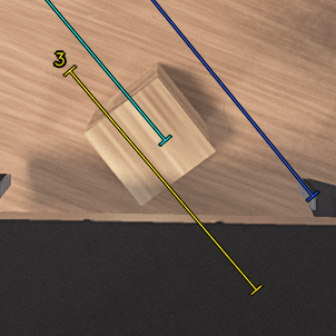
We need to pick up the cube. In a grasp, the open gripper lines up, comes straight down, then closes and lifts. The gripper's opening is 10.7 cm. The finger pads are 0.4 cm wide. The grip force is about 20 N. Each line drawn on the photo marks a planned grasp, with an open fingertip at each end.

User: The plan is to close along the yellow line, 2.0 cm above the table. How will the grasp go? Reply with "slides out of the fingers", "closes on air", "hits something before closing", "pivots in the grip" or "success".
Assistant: success
